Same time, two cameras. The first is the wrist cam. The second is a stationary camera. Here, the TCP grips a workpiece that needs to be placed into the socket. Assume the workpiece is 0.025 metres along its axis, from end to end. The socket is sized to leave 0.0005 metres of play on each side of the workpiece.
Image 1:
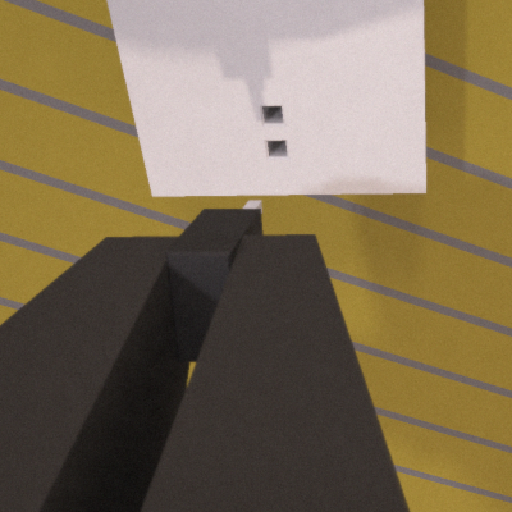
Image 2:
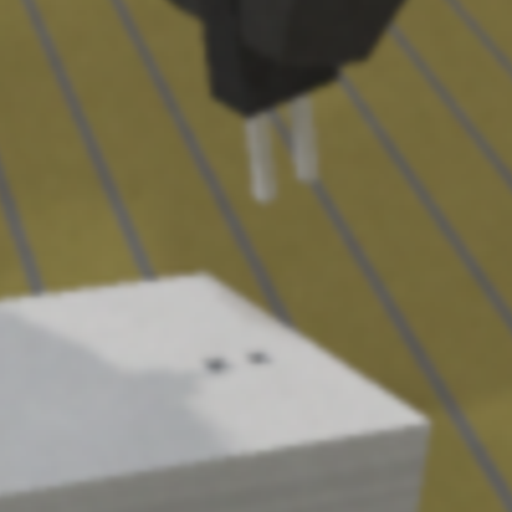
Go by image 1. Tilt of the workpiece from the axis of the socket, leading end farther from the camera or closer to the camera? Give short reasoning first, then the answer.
If it were straight, the workpiece would be seen about 36° from end-on
It's seen about 21° from end-on
Its back end leans 36 - 21 = 15° closer to the camera, so its leading end points farther from the camera
=> farther

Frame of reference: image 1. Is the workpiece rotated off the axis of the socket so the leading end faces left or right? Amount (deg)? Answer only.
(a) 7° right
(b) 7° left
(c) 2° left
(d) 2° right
a

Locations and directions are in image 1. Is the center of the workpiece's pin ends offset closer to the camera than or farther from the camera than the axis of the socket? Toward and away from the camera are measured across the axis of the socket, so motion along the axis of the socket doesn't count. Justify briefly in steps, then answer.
Image 1: leading end at [257, 227], socket at [275, 133]
Image 2: leading end at [287, 187], socket at [239, 359]
Let g be the gap along the axis, d the offset away from image 1's camera, and s the offset to the right in image 1
s ≈ 0.8 mm
In image 1 it looks 11.3 mm out along the axis: 0.5 g + 0.86 d - 0.01 s = 11.3
In image 2 it looks 17.1 mm out along the axis: 0.92 g + 0.13 d + 0.36 s = 17.1
Solving: g = 17.9 mm, d = 2.8 mm
=> farther
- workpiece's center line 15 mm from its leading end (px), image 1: [228, 270]
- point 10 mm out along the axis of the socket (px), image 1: [264, 172]
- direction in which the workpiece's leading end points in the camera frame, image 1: [0.02, -0.34, 0.94]
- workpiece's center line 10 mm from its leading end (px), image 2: [276, 98]
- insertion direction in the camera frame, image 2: [-0.12, 0.96, 0.24]
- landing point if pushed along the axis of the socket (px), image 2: [263, 356]
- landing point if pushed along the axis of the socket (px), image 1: [276, 151]
